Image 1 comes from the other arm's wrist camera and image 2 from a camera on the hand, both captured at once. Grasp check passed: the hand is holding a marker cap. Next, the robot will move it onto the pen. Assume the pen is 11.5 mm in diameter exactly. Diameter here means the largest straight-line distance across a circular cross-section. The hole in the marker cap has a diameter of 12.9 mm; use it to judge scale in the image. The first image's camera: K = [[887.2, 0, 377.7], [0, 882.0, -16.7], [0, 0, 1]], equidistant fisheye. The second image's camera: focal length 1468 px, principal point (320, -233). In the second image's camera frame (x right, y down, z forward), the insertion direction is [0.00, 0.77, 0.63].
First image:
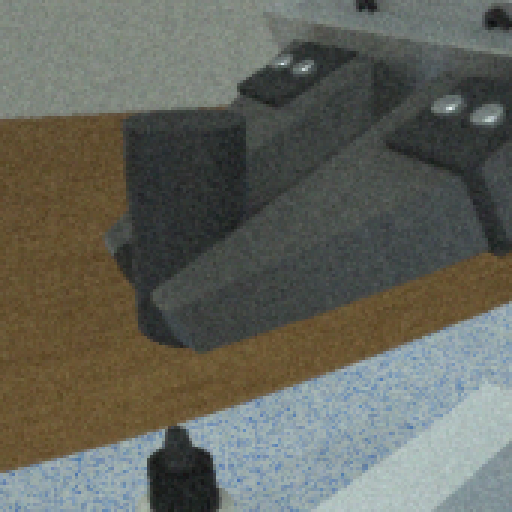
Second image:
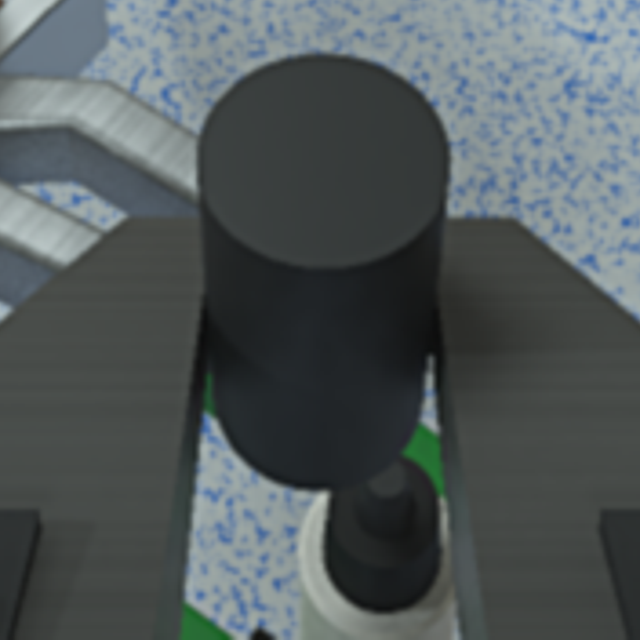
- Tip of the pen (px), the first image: (176, 431)
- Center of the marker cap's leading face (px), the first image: (196, 324)
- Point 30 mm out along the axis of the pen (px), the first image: (159, 255)
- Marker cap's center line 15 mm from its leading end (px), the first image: (189, 225)
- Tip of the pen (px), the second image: (386, 477)
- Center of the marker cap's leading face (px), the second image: (318, 386)
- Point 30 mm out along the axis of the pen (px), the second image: (397, 290)
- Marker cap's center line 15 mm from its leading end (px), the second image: (320, 279)
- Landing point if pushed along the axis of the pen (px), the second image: (318, 508)
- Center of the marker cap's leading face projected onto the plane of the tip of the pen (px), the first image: (207, 445)
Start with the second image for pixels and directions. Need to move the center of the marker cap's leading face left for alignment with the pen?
No
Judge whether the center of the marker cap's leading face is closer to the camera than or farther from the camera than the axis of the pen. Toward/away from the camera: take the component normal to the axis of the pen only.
Closer
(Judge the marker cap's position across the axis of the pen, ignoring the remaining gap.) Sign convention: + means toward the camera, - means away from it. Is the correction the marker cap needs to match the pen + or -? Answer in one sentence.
The correction is -.
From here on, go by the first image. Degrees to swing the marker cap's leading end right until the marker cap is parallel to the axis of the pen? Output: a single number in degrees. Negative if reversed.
0
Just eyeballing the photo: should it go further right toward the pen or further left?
It should go further left.
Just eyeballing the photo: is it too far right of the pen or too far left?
It's too far right.
